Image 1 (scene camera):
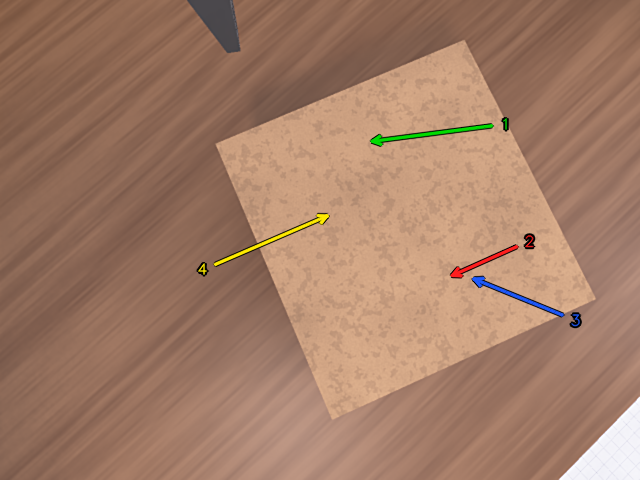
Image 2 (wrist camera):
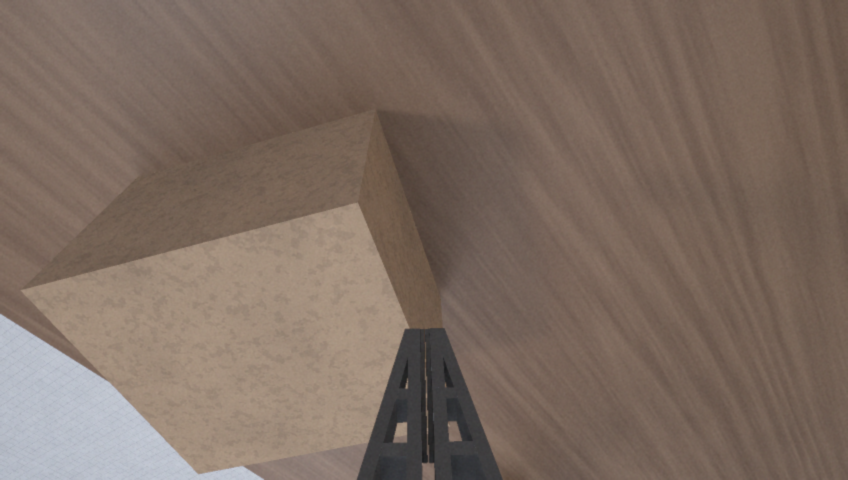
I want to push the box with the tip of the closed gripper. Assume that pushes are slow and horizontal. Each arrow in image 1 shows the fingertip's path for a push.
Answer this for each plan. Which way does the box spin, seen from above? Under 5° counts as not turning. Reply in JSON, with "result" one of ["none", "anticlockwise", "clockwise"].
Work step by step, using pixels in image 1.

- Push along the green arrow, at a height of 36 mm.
Center of mass: (384, 232)
Path: (491, 125) to (372, 141)
Looking along the push, its line passes 55 mm right of the center of mass.
Pushing on the right turns it counterclockwise.
Answer: {"result": "anticlockwise"}
